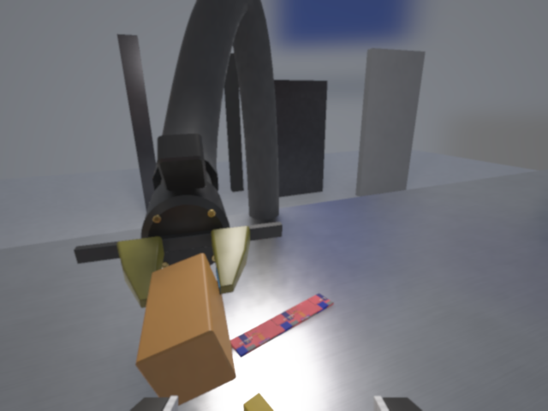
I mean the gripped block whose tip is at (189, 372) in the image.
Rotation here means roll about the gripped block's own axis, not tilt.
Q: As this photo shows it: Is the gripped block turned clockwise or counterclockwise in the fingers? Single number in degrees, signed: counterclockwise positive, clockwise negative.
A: 16
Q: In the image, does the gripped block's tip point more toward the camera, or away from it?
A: Toward
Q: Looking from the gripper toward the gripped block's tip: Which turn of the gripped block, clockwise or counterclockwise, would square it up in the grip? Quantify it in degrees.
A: Counterclockwise, 16°
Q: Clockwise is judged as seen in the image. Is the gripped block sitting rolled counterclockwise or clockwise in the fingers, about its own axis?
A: Counterclockwise
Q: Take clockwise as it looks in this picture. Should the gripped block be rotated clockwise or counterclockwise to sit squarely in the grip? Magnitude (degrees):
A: Clockwise, 16°
